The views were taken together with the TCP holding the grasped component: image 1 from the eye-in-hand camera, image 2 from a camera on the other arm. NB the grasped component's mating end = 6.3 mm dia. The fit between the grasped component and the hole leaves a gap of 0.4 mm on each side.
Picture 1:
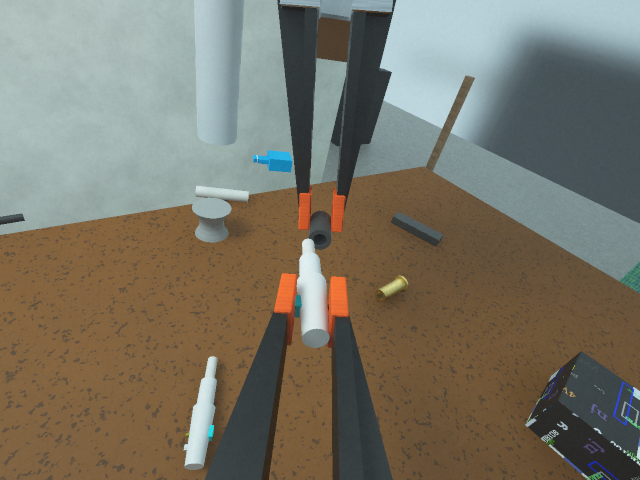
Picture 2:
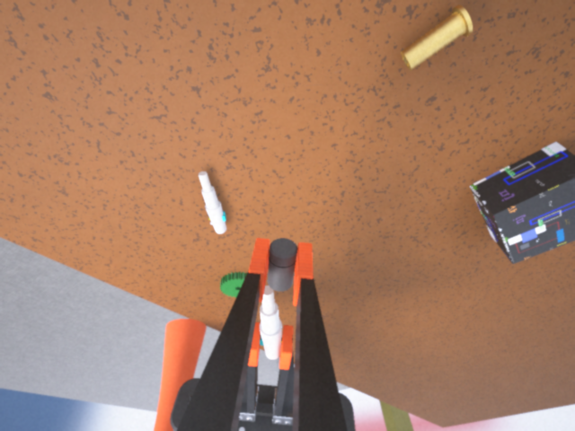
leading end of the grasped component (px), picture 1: x=308, y=243
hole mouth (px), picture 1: x=319, y=240
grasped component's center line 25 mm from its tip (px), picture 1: x=310, y=272
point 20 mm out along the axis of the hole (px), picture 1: x=318, y=260
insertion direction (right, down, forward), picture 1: [0.02, -0.52, 0.85]
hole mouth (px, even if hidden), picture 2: x=280, y=280
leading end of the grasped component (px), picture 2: x=267, y=290
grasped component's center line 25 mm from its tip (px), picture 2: x=269, y=318
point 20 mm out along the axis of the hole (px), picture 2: x=277, y=304
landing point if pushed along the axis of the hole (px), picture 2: x=267, y=281
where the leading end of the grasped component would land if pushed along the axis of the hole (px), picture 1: x=308, y=237

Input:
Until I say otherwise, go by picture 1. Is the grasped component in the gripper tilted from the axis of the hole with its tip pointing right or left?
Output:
left

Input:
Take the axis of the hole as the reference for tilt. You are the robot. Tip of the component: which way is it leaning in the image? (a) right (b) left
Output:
b

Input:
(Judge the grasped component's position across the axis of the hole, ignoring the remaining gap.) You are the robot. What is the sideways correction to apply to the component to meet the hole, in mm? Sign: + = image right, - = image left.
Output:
+6.0 mm

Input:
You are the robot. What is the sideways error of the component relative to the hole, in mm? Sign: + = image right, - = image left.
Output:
-6.0 mm
